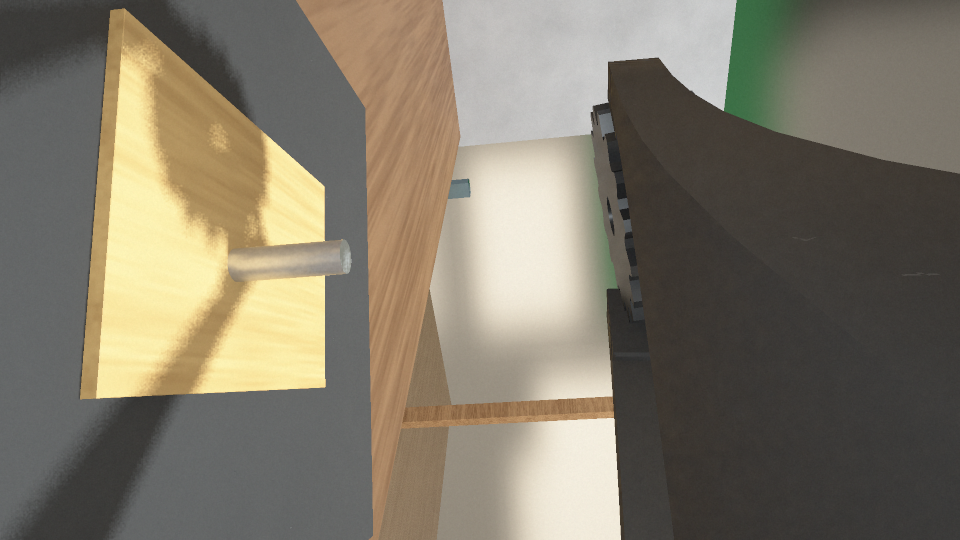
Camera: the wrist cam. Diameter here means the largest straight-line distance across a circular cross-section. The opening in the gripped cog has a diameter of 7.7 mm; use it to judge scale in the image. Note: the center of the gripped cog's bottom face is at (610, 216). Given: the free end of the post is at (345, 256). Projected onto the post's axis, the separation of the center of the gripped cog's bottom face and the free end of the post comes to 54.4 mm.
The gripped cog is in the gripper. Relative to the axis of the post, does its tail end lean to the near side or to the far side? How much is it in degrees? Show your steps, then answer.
If it were straight, the gripped cog would be seen about 98° from end-on
It's seen about 95° from end-on
Its tail end leans 98 - 95 = 3° to the near side, so its leading end points to the far side
Answer: near side, 3°

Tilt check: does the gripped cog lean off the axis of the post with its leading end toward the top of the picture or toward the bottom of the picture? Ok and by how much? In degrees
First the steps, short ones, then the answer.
Leading end at (610, 216)
10 mm back along its center line: (663, 206)
If it were straight, that would be at (663, 212)
The difference has a component of 5.7 px toward the top of the picture
At about 5.26 px/mm, that's 5.7 / 5.26 = 1.1 mm
Its tail end leans asin(1.1 / 10) = 6° that way, so its leading end points toward the bottom of the picture
Answer: down, 6°

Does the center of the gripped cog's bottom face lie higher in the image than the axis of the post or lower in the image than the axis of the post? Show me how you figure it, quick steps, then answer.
Leading end at (610, 216), post at (345, 256)
Gap along the axis ≈ 54.4 mm
Pushed straight on, it lands at (336, 238)
Its miss has a component of 18.4 px toward the top of the picture
Scale that way ≈ 4.87 px/mm
Offset = 18.4 / 4.87 = 3.8 mm
Answer: higher

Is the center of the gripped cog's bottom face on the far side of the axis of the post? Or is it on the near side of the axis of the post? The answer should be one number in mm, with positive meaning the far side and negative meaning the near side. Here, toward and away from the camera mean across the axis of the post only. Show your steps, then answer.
Leading end at (610, 216), post at (345, 256)
Gap along the axis ≈ 54.4 mm
Pushed straight on, it lands at (336, 238)
Its miss has a component of 7.2 px to the near side
Scale that way ≈ 1.61 px/mm
Offset = 7.2 / 1.61 = 4.5 mm
Answer: -4.5
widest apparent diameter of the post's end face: 34 px
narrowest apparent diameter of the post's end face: 11 px
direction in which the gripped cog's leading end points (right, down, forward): [-0.97, 0.18, 0.15]
